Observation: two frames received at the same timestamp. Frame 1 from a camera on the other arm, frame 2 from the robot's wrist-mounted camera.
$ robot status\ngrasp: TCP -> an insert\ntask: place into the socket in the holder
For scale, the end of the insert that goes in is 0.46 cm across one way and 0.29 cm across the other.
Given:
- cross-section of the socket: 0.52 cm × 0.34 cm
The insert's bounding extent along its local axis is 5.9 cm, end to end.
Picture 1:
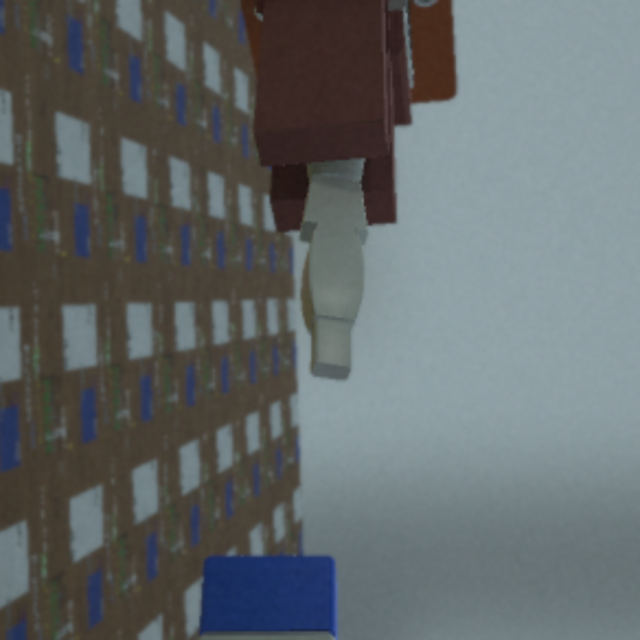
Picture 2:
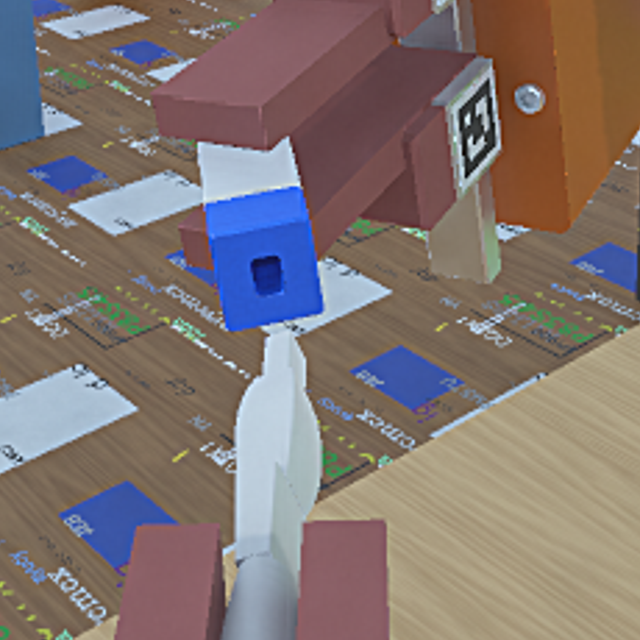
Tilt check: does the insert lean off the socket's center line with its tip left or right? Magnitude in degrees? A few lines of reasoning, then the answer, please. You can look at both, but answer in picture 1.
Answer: Tip at (331, 371)
30 mm back along its center line: (334, 193)
If it were straight, that would be at (332, 169)
The difference has a component of 2.7 px right
At about 7.55 px/mm, that's 2.7 / 7.55 = 0.4 mm
Its rear end leans asin(0.4 / 30) = 1° that way, so its tip points left
=> 1 degree left
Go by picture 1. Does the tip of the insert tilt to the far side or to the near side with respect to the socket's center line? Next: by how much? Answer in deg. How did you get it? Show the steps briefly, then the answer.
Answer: Tip at (331, 371)
30 mm back along its center line: (334, 193)
If it were straight, that would be at (332, 169)
The difference has a component of 21.7 px to the far side
At about 4.67 px/mm, that's 21.7 / 4.67 = 4.6 mm
Its rear end leans asin(4.6 / 30) = 9° that way, so its tip points to the near side
=> 9 degrees to the near side
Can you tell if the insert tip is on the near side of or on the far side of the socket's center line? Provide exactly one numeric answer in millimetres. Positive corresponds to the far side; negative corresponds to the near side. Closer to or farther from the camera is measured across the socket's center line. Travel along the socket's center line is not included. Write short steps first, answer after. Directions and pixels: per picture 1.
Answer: Picture 1: tip at (331, 371), socket at (273, 573)
Picture 2: tip at (286, 350), socket at (267, 276)
Let g be the gap along the axis, d the offset away from picture 1's camera, and s the offset to the right in picture 1
s ≈ 6.0 mm
In picture 1 it looks 23.2 mm out along the axis: 0.95 g - 0.32 d + 0.01 s = 23.2
In picture 2 it looks 0.5 mm across the axis (right is positive): -1.0 d - 0.06 s = 0.5
Solving: g = 24.1 mm, d = -0.9 mm
=> -0.9
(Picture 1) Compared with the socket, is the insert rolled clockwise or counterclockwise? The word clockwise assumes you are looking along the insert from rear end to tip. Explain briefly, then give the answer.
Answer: Across its tip, its midline runs from (311, 369) to (350, 374)
Matched to the socket, that would run from (311, 372) to (350, 371)
So it's rolled about 14° counterclockwise
=> Counterclockwise
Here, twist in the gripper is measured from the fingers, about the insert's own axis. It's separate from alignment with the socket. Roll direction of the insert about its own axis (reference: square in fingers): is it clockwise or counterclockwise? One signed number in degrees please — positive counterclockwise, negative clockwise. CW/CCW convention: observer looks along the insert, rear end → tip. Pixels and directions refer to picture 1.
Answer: 19
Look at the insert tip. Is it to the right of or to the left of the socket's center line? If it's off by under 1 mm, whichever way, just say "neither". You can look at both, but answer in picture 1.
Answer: Right
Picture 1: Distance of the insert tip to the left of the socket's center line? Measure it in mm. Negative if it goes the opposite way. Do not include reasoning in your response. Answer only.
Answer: -6.0
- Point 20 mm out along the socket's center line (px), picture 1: (278, 405)
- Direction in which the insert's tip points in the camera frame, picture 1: [0.00, 0.77, -0.64]
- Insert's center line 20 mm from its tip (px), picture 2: (275, 487)
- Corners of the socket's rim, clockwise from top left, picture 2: (249, 260), (278, 254), (285, 292), (256, 298)
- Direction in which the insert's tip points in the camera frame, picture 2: [0.01, -0.37, 0.93]
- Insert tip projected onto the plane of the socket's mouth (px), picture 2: (263, 230)
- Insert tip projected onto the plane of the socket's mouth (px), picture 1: (329, 571)
